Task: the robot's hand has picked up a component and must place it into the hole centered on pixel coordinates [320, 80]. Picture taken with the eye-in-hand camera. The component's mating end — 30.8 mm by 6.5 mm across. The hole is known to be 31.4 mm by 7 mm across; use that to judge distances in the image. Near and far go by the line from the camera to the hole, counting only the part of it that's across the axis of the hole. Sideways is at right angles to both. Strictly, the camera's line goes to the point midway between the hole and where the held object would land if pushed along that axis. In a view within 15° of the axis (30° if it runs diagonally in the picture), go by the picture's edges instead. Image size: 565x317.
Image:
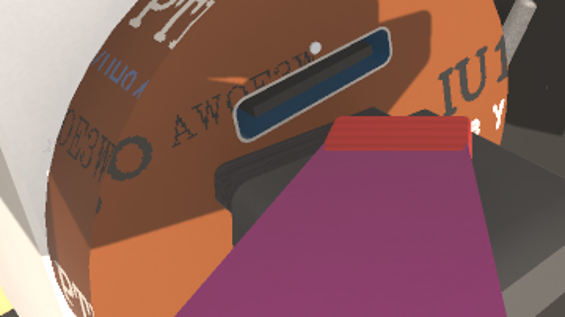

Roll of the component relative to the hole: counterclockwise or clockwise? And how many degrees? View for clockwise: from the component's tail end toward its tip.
clockwise, 11°

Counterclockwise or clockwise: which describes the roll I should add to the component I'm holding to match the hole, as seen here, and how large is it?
Counterclockwise, 11°.

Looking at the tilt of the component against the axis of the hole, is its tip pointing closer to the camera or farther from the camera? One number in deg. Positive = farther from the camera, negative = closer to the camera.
1

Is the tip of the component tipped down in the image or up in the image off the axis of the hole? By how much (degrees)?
up, 1°

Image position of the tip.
(303, 150)

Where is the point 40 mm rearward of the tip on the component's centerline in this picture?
(485, 270)

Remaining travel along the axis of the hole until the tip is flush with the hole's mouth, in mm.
4.1 mm

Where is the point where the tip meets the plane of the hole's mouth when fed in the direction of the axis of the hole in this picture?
(288, 141)

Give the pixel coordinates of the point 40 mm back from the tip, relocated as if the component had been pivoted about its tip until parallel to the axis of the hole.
(489, 265)
